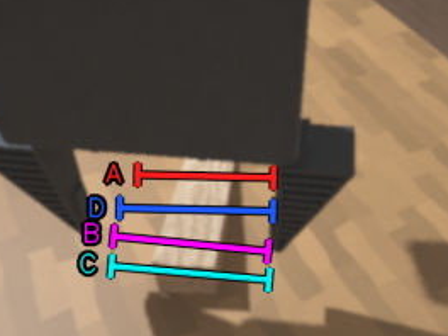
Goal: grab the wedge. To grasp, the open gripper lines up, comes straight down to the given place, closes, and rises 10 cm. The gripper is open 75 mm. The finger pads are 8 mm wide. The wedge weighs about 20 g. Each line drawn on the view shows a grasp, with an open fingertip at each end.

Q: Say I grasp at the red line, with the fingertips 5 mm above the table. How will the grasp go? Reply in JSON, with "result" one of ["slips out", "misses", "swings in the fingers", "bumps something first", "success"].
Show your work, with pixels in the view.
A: Open fingertips: (137, 174) and (273, 177)
Way in: clear.
The fingers overlap it by 3 mm from their tips.
Width at the pads: 27 mm
Once gripped, the pads press on it head-on.
Weight: about 20 g
Center of mass: (197, 224), 36 mm horizontally from the middle of where it's gripped
The pads can hold that.
Answer: {"result": "success"}
